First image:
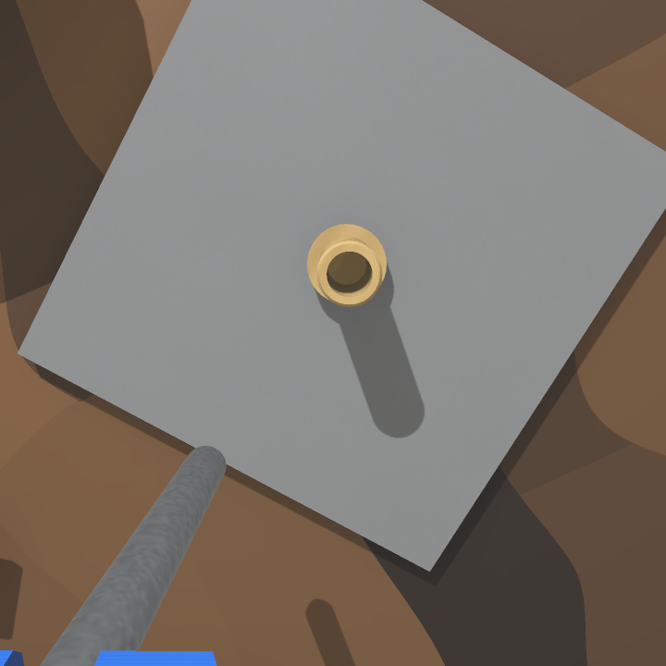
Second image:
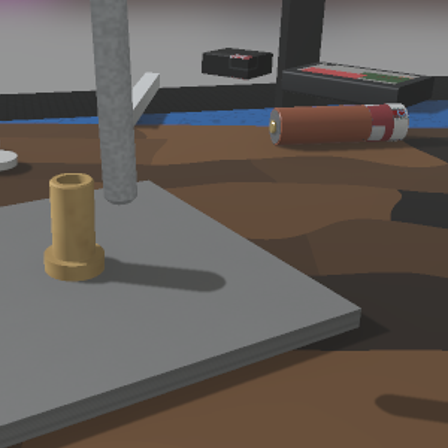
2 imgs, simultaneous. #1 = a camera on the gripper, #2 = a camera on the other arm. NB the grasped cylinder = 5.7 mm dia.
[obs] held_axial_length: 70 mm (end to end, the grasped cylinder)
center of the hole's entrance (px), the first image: (349, 274)
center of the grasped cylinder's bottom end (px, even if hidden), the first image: (207, 463)
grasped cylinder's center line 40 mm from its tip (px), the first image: (115, 618)
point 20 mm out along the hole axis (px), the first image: (354, 290)
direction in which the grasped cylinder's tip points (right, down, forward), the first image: [0.00, -0.12, 0.99]
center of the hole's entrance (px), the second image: (71, 179)
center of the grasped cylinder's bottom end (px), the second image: (121, 201)
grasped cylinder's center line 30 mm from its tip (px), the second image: (109, 18)
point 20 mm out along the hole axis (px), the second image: (68, 87)
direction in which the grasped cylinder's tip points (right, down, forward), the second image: [0.06, 0.94, 0.32]
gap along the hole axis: 7 mm
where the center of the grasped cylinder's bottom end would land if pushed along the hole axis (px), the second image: (121, 239)
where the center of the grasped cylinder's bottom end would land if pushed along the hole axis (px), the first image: (215, 445)
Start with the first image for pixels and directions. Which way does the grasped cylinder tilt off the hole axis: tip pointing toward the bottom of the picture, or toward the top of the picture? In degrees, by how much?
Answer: down, 3°
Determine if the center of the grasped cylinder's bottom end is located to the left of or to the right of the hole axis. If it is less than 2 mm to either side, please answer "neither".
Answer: left
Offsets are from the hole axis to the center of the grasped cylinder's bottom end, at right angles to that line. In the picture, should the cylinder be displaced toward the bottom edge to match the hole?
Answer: No
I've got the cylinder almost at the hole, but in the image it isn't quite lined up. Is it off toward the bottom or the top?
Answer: bottom
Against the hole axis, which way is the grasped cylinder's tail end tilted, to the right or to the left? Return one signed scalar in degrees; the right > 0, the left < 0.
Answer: 0
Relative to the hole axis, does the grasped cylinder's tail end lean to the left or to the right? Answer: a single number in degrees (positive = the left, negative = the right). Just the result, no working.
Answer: 0
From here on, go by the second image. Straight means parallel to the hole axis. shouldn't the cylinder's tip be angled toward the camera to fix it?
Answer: no
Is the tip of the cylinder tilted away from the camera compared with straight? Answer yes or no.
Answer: no
